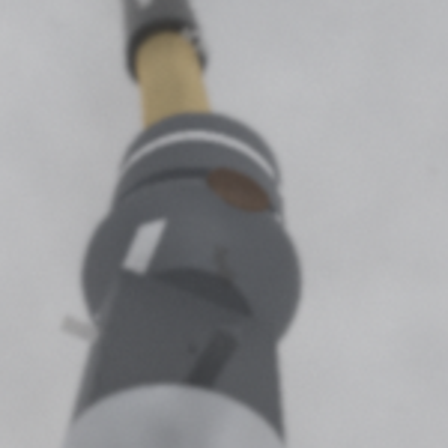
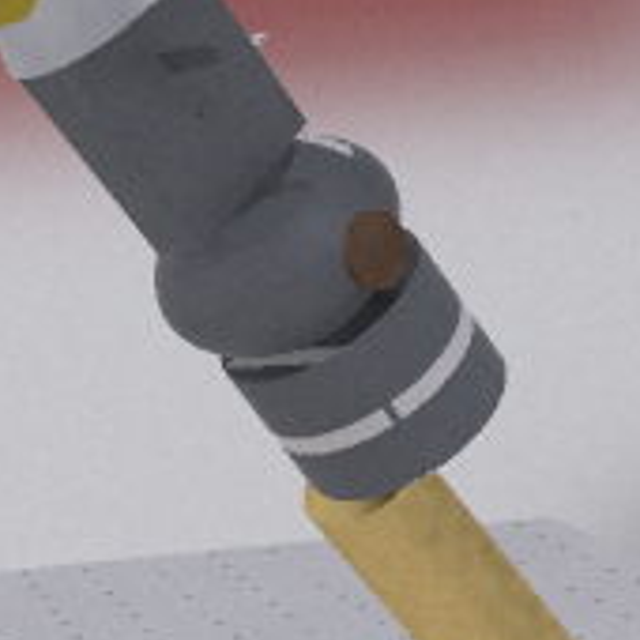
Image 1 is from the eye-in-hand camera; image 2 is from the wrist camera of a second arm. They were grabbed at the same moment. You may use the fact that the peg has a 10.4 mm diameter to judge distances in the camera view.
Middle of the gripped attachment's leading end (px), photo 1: (199, 185)
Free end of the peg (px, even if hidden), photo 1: (197, 231)
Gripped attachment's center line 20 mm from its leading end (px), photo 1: (190, 289)
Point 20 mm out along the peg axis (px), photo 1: (216, 332)
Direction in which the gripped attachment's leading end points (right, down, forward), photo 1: [0.09, -0.51, 0.86]
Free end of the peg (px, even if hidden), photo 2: (345, 460)
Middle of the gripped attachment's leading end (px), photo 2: (407, 423)
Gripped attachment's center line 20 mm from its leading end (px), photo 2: (268, 235)
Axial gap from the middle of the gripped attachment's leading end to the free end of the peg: 1.8 mm
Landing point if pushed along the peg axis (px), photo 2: (419, 437)
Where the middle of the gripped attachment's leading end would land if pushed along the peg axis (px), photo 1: (197, 178)
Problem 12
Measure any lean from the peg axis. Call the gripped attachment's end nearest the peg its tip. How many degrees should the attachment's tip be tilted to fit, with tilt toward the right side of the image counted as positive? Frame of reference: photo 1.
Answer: -8°
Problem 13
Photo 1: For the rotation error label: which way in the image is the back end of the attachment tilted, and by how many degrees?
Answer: Left, 8°
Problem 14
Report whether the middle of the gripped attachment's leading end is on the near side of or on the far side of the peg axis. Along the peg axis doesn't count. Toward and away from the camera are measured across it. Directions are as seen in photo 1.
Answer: Near side
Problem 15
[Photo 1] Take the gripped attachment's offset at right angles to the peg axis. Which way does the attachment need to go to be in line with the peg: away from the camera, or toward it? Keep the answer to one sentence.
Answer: It needs to go away from the camera.
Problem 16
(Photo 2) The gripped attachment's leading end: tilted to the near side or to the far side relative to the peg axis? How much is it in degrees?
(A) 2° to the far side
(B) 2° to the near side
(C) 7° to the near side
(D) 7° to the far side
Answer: C
